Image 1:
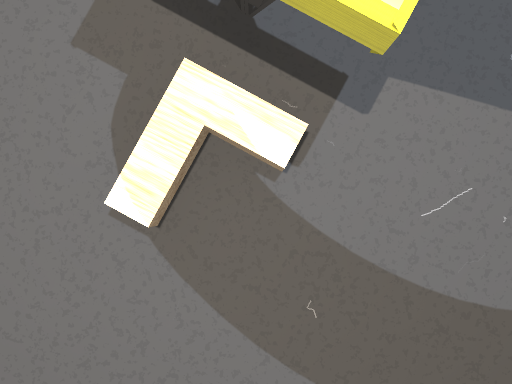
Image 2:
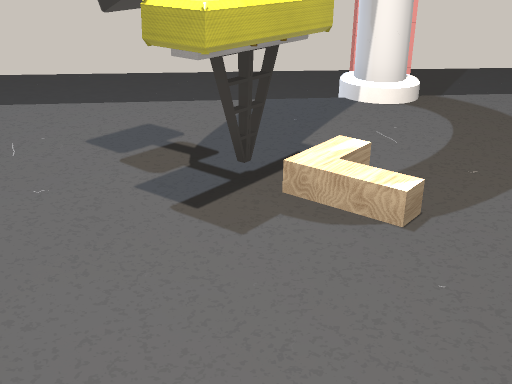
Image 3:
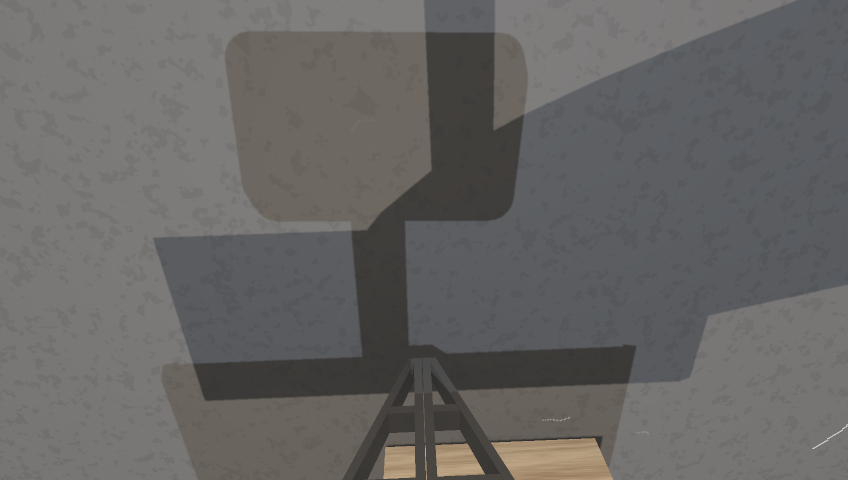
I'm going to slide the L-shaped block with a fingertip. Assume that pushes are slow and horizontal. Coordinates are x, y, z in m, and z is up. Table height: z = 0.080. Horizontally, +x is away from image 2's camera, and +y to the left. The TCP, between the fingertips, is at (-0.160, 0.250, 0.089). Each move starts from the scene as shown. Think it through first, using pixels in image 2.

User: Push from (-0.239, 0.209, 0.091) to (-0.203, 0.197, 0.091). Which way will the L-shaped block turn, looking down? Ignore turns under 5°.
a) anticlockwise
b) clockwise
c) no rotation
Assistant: Center of mass: (345, 176)
Path: (306, 201) to (320, 181)
Looking along the push, its line passes 0.015 m left of the center of mass.
Pushing on the left turns it clockwise.
Answer: b

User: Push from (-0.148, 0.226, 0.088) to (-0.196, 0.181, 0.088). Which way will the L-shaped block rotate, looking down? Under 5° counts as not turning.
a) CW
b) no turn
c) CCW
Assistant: Center of mass: (345, 176)
Path: (276, 157) to (342, 181)
Looking along the push, its line passes 0.001 m right of the center of mass.
That leaves almost no lever to turn it.
Answer: b

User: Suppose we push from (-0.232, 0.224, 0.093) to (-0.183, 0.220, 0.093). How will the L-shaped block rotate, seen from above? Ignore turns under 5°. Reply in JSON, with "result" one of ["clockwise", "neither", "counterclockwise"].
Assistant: Center of mass: (345, 176)
Path: (282, 193) to (285, 167)
Looking along the push, its line passes 0.042 m left of the center of mass.
Pushing on the left turns it clockwise.
Answer: {"result": "clockwise"}

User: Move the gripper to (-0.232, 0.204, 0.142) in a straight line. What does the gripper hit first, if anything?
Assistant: Path of the gripper's tip: (244, 160) to (319, 119)
Height above the table: 0.009 m to 0.062 m
Nothing is in the way.
Answer: Nothing

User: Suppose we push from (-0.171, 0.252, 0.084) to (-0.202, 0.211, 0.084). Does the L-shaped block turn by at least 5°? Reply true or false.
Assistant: Center of mass: (345, 176)
Path: (240, 171) to (300, 188)
Looking along the push, its line passes 0.023 m right of the center of mass.
Pushing on the right turns it counterclockwise.
Answer: true
